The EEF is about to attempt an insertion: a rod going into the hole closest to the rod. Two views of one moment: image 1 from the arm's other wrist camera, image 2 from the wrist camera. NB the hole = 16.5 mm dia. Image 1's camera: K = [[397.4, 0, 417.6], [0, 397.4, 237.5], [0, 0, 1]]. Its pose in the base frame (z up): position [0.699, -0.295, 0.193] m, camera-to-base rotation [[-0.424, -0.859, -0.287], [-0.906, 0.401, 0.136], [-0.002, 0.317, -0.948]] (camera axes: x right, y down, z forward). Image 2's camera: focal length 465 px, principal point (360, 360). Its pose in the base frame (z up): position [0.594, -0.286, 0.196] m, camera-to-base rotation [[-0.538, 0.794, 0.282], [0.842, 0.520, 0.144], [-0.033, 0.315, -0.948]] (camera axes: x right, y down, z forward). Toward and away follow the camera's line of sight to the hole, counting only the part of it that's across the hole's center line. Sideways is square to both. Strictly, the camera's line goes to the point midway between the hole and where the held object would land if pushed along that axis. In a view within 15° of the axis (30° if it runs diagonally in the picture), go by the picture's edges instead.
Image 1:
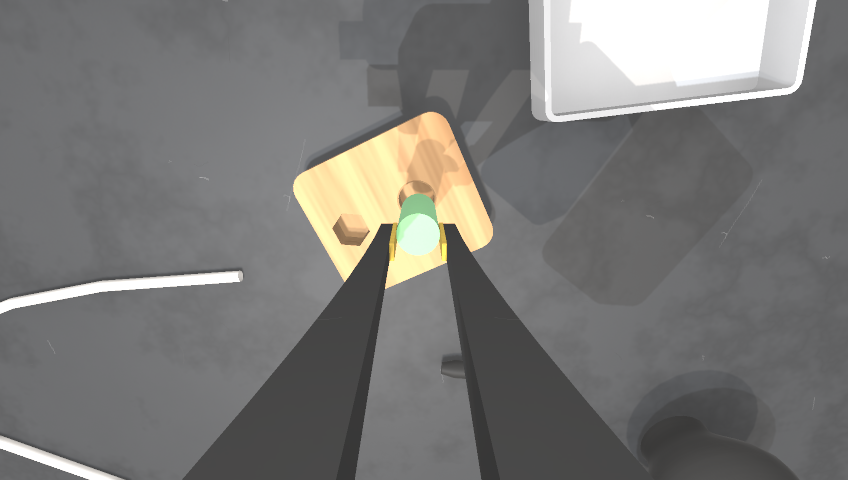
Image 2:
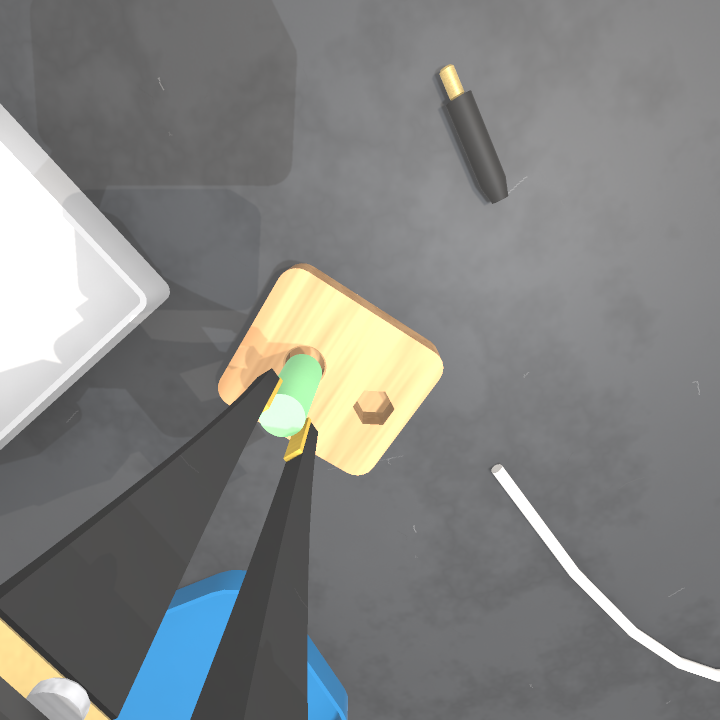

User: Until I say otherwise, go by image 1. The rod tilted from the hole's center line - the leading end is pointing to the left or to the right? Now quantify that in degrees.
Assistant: 0 degrees
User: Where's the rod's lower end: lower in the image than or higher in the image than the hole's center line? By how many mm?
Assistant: 2.0 mm lower
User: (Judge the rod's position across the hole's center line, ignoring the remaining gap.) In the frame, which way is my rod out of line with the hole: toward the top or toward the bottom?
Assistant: bottom
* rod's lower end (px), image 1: (418, 210)
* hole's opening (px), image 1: (416, 199)
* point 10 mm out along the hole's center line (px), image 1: (416, 205)
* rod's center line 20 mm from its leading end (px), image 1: (418, 222)
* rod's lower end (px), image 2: (303, 372)
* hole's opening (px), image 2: (304, 366)
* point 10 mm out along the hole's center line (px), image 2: (300, 374)
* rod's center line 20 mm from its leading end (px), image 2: (292, 393)
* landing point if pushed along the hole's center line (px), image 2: (307, 362)
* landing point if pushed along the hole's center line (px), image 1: (418, 204)
